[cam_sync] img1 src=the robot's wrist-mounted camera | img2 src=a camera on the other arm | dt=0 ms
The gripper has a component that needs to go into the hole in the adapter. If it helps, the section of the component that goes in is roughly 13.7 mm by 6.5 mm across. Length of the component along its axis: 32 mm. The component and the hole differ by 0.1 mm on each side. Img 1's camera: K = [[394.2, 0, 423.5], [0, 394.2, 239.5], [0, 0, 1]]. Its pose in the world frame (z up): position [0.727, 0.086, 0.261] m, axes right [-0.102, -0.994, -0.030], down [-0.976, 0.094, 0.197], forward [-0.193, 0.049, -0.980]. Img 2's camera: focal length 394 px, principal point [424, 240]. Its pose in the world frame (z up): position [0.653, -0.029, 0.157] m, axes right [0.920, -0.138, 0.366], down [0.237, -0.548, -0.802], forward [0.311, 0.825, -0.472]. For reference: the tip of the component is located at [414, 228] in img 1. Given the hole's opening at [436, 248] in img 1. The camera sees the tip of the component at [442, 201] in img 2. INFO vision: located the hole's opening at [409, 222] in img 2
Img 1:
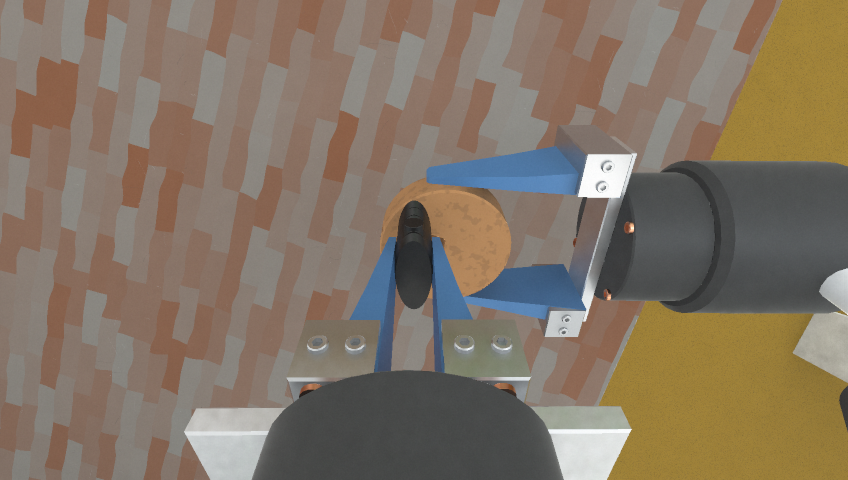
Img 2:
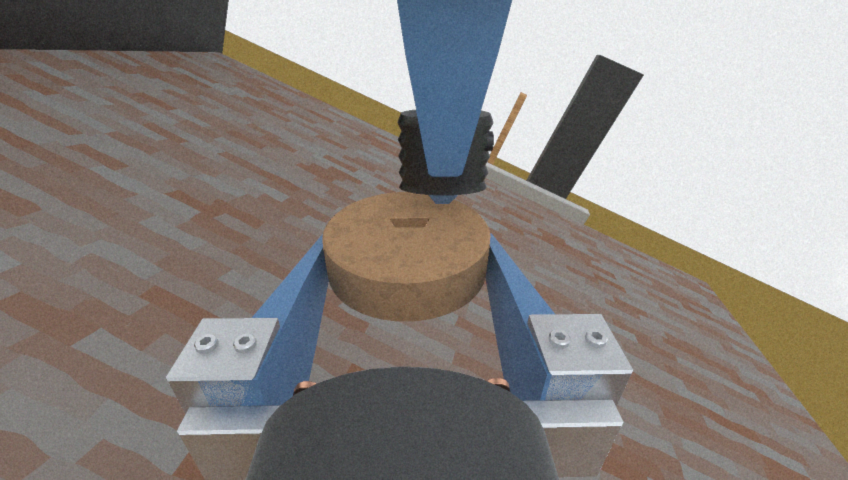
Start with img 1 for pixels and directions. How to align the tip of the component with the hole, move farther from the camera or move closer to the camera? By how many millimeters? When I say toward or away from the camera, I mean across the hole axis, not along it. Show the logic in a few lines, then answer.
Img 1: leading end at [414, 228], hole at [436, 248]
Img 2: leading end at [442, 201], hole at [409, 222]
Let g be the gap along the axis, d the offset away from img 1's camera, and s the offset to the right in img 1
s ≈ -8.9 mm
In img 1 it looks -8.9 mm out along the axis: 0.56 g + 0.83 d + 0.04 s = -8.9
In img 2 it looks 7.3 mm out along the axis: 0.86 g - 0.01 d - 0.51 s = 7.3
Solving: g = 3.1 mm, d = -12.4 mm
Final answer: farther, 12.4 mm
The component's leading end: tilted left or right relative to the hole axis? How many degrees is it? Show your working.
Leading end at [414, 228]
30 mm back along its center line: [413, 273]
If it were straight, that would be at [413, 273]
The difference has a component of 0.0 px right
At about 2.9 px/mm, that's 0.0 / 2.9 = 0.0 mm
Its rear end leans asin(0.0 / 30) = 0° that way
Final answer: 0 degrees
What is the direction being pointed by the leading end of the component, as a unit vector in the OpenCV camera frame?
[-0.01, -0.54, 0.84]
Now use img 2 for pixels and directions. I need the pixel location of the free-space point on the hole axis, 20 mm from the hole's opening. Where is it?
[408, 169]
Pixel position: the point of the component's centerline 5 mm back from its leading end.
[442, 189]
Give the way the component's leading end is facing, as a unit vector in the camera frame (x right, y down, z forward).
[-0.01, 0.83, 0.55]
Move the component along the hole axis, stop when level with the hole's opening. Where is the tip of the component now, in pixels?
[442, 209]
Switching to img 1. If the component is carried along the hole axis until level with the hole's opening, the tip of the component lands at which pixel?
[414, 224]
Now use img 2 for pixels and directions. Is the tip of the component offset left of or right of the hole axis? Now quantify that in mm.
right, 11.7 mm
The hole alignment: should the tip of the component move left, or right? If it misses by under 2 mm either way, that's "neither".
left
